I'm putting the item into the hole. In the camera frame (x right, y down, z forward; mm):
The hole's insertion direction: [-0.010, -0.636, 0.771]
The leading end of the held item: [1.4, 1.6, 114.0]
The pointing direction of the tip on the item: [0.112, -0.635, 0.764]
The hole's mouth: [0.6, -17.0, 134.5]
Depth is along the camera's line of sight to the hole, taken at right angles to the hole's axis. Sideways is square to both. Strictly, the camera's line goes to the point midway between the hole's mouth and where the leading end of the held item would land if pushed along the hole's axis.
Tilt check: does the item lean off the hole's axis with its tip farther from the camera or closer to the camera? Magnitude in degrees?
0°

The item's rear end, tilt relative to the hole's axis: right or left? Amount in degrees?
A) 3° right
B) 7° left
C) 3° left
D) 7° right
B

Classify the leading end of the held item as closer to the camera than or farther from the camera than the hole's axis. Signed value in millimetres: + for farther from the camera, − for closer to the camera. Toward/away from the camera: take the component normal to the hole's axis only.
1.3
